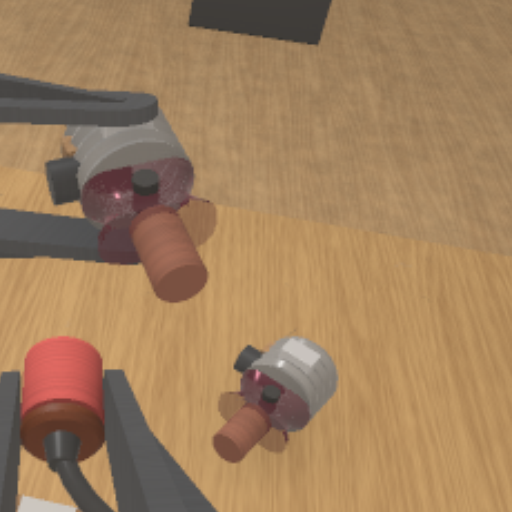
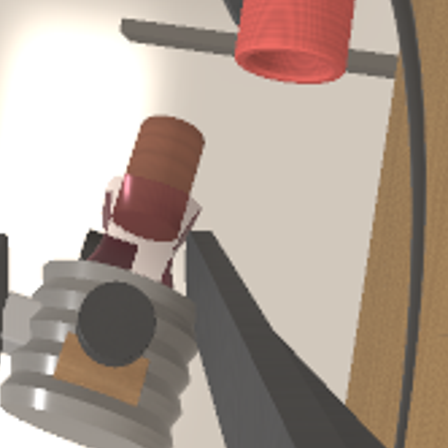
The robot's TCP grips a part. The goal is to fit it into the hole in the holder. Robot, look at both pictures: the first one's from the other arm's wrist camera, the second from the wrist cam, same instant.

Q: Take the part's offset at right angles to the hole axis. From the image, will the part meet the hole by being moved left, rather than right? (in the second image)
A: No
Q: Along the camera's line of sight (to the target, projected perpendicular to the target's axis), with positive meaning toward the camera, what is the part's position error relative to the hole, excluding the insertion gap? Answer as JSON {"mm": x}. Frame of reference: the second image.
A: {"mm": -27.9}
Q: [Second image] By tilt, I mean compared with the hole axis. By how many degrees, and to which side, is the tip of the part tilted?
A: 5° to the right
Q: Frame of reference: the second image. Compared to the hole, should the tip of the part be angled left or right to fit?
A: Left.
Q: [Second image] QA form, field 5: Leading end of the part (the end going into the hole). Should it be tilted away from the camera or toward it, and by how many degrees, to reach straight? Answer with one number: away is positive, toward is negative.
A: -14°
